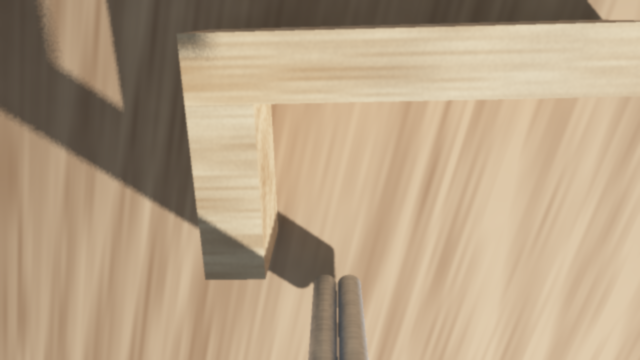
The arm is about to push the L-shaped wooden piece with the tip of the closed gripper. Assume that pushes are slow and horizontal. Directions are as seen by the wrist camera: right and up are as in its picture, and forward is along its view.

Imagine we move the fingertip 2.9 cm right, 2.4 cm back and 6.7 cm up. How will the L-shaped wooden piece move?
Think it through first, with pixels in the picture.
The push goes from (337, 297) to (467, 28).
In the picture, it goes mostly up.
The center of mass is at (357, 96).
The push's line passes right of the center of mass.
Pushing up, right of the center of mass, turns it counterclockwise.
Answer: It slides, and turns counterclockwise by about 20° (seen from above).

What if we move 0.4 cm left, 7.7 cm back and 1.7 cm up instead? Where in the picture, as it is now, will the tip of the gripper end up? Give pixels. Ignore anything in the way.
(322, 315)
